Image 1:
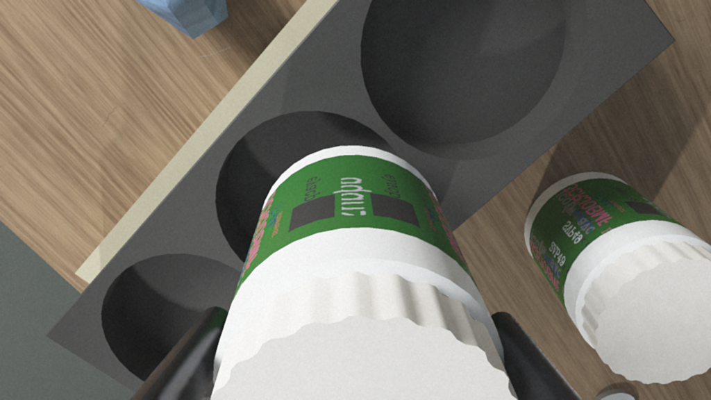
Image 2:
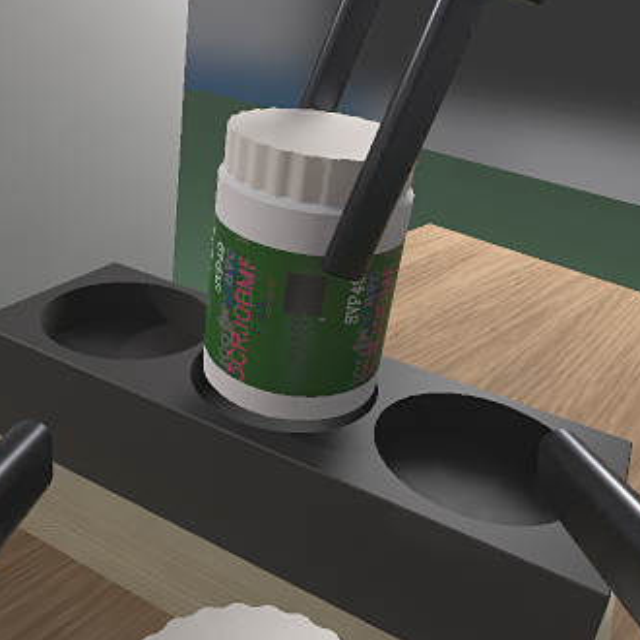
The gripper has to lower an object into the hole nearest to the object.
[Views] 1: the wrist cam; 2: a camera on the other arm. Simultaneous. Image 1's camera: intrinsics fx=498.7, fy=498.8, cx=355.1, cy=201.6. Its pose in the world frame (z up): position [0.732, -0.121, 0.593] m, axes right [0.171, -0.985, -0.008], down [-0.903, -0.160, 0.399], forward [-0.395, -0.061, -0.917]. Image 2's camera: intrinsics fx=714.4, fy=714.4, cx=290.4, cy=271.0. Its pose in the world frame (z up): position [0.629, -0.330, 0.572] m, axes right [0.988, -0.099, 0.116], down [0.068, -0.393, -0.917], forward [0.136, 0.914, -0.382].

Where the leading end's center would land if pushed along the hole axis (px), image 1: [351, 217]
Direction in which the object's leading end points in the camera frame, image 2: [-0.12, 0.90, 0.42]
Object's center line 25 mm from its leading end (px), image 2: [298, 304]
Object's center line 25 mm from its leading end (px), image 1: [353, 272]
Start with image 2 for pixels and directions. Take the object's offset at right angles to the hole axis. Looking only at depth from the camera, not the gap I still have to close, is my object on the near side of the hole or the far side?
It's on the near side.
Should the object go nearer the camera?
No
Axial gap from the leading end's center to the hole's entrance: 9 mm
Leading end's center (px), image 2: [289, 371]
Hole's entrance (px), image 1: [314, 208]
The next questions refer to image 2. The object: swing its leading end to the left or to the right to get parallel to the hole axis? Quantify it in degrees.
0 degrees
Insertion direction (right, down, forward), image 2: [-0.12, 0.92, 0.38]
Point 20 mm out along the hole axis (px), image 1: [309, 237]
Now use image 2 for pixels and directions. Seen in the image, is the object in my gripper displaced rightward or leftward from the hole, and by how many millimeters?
Rightward, 1 mm
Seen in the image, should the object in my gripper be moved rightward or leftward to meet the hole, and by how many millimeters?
Leftward, 1 mm
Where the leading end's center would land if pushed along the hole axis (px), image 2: [285, 396]
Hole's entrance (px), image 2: [284, 376]
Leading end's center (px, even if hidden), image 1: [351, 229]
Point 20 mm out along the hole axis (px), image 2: [291, 324]
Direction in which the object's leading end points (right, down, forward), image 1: [-0.03, -0.41, 0.91]
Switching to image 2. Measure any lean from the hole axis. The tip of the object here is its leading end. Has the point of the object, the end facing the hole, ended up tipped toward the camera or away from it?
Away from it
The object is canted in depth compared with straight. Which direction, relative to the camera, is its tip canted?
Away from the camera
